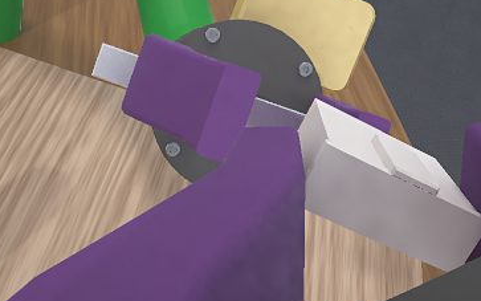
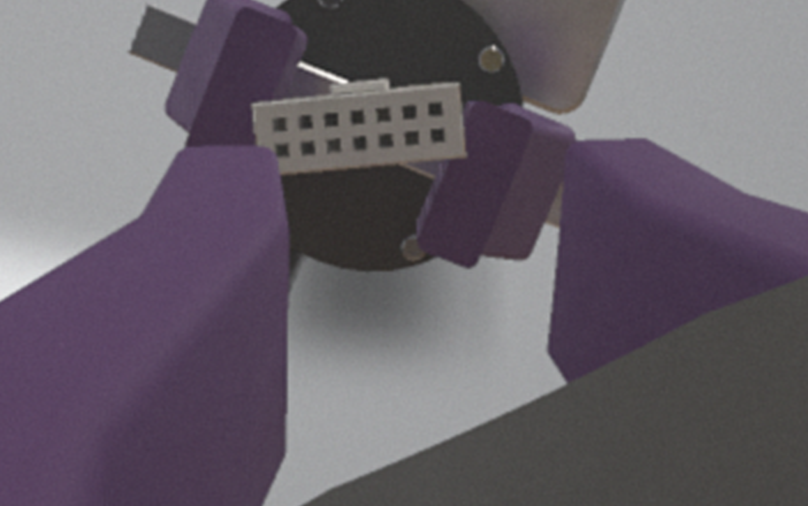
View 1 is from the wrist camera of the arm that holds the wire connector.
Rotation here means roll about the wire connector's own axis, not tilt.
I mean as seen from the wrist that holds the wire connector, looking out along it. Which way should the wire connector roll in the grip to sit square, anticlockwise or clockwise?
Anticlockwise
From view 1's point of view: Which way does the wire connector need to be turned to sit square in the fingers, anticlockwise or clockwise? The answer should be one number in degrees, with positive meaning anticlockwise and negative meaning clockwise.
28
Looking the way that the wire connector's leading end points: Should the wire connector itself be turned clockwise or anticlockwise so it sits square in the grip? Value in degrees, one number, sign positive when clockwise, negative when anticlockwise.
-28
